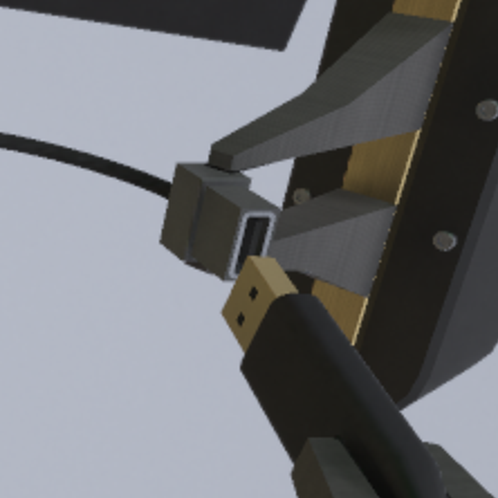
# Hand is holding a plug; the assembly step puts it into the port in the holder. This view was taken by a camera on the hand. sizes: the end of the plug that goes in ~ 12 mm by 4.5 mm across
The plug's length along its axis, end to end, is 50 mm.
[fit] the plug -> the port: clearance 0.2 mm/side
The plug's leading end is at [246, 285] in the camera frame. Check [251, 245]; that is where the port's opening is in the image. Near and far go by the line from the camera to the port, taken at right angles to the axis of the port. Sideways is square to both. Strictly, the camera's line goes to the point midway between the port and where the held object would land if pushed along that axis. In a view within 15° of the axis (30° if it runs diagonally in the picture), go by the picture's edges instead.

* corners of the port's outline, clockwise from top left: [247, 216], [270, 216], [256, 274], [233, 274]
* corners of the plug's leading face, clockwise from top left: [247, 254], [274, 256], [246, 314], [219, 312]
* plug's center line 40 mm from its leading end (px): [368, 477]
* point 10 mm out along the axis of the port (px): [281, 266]

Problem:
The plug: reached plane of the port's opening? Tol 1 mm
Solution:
no
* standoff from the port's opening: 31 mm
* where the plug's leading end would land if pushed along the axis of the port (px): [156, 215]

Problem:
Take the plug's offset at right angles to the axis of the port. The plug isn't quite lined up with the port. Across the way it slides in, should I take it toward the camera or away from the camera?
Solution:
away

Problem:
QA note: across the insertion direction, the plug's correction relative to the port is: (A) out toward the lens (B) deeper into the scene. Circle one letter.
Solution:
B

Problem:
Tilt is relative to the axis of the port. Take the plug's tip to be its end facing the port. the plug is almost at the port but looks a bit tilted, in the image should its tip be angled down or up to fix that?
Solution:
its tip should be angled down.
